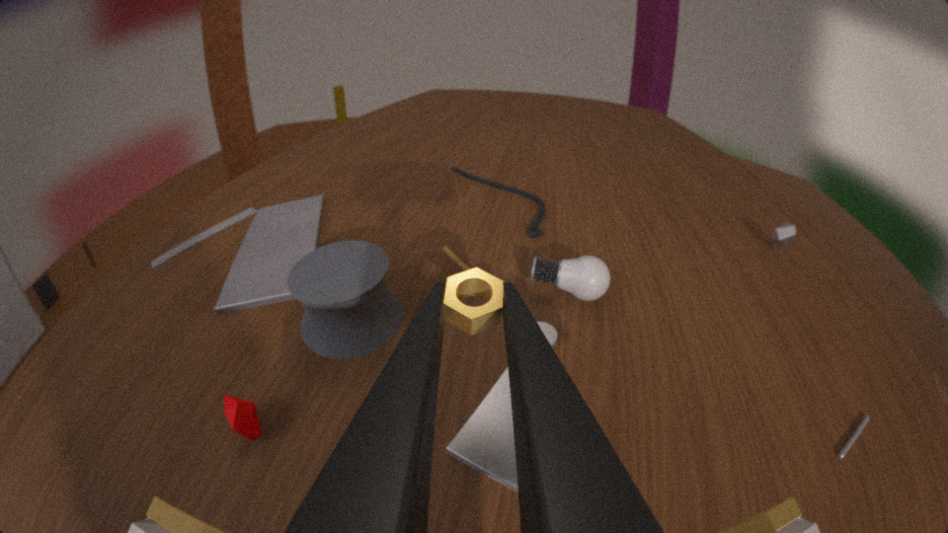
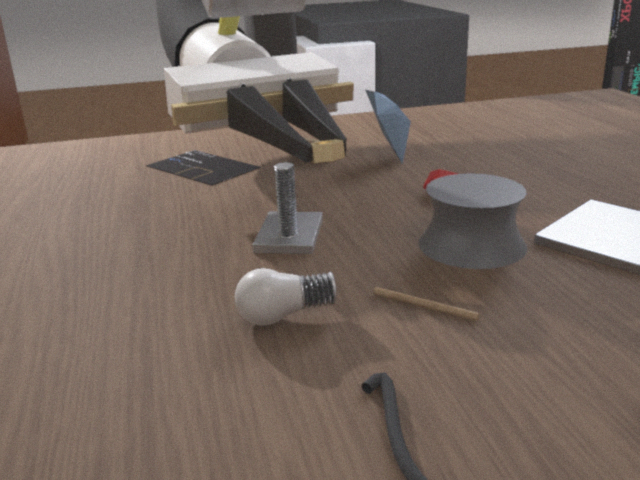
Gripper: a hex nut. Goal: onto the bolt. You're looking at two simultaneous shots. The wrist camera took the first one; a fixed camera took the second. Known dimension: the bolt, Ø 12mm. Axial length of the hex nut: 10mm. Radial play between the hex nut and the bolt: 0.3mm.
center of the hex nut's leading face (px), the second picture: (326, 159)
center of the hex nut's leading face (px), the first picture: (473, 309)
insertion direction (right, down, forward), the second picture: [0.03, 0.91, 0.41]
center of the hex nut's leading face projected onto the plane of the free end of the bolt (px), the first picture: (473, 314)
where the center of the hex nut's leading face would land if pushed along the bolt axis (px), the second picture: (326, 163)
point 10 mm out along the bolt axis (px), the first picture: (545, 311)
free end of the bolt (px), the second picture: (284, 165)
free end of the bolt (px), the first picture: (541, 332)
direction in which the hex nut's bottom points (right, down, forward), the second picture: [0.12, 0.96, 0.24]

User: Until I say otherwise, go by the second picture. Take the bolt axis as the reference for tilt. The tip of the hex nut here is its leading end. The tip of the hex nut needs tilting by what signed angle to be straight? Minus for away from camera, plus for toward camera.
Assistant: -10.1°
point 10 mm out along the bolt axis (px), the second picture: (283, 149)
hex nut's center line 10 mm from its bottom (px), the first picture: (474, 292)
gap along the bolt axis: 2 mm
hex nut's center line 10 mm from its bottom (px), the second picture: (324, 142)

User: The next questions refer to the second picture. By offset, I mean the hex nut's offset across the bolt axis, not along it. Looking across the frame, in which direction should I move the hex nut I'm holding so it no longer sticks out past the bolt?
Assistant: To the left.

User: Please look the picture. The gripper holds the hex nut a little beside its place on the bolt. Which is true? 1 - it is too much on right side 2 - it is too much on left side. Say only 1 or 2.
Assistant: 1
